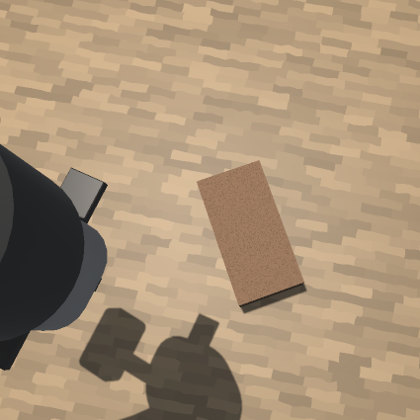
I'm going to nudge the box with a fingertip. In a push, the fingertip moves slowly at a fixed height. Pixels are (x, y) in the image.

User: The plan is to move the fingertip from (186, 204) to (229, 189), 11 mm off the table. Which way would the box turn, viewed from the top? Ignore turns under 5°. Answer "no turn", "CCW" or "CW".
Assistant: CW
